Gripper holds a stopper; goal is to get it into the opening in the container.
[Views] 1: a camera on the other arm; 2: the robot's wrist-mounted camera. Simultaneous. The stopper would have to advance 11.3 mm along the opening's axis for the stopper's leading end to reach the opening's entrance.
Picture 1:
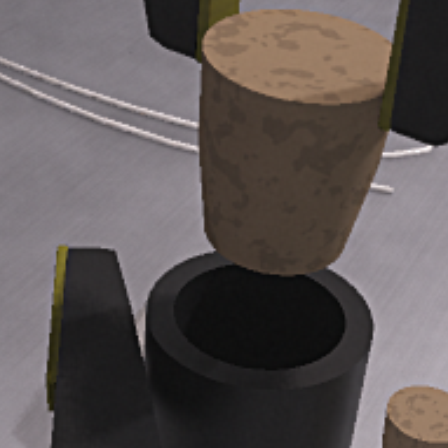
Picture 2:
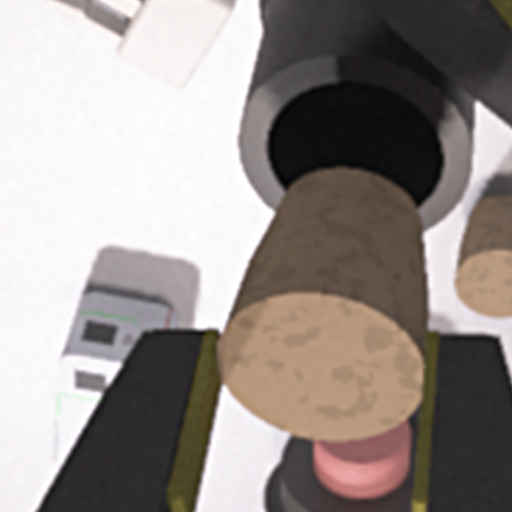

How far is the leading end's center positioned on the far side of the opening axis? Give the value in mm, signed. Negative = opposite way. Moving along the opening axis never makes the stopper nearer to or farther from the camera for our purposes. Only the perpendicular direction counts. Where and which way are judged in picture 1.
+2
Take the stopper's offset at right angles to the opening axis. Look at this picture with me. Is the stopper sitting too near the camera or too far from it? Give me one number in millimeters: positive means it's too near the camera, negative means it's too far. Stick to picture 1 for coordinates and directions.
-2 mm
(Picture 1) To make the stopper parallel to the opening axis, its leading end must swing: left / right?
right
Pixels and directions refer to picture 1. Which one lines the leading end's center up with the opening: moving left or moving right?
left
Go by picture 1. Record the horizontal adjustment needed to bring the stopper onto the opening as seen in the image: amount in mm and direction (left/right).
1 mm left
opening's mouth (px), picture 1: (259, 313)
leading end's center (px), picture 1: (274, 231)
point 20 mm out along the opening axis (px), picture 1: (276, 176)
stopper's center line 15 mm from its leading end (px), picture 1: (292, 123)
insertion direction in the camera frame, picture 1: [-0.05, 0.80, 0.60]
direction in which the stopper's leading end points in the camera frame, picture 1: [-0.08, 0.78, 0.62]
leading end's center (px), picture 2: (350, 227)
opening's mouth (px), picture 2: (355, 156)
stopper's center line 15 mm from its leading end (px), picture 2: (332, 314)
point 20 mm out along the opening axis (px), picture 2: (339, 264)
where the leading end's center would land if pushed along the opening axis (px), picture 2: (359, 168)
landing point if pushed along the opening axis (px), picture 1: (265, 306)
